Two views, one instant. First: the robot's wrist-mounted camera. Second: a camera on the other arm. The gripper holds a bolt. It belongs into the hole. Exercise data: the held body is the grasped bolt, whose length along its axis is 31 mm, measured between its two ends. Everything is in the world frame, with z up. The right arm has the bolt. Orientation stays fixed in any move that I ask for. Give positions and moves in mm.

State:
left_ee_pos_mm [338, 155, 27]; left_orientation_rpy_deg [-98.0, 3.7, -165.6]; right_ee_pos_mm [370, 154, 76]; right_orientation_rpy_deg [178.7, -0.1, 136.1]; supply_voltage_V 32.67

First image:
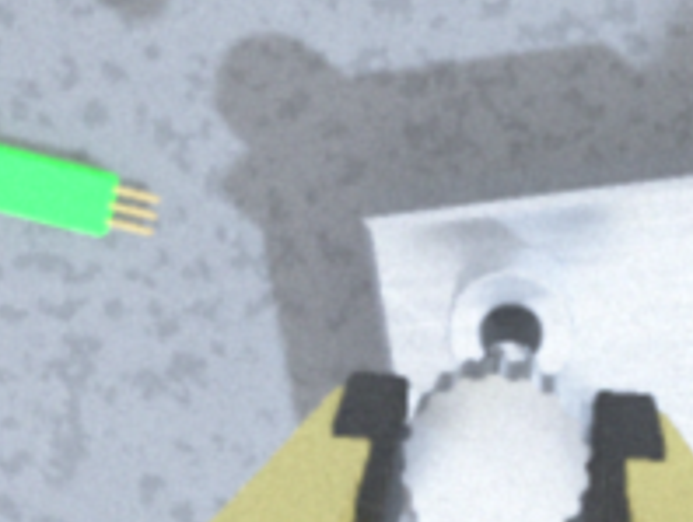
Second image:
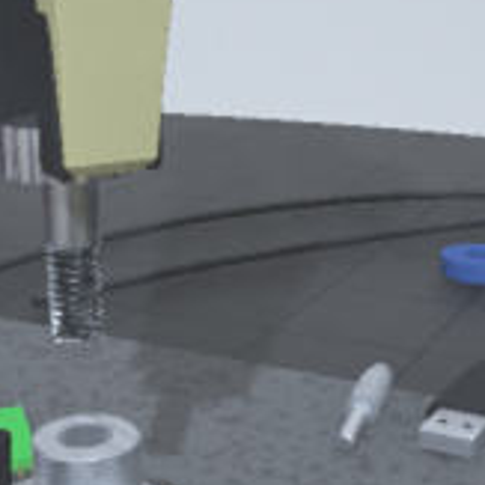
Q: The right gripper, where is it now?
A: [370, 154, 76]
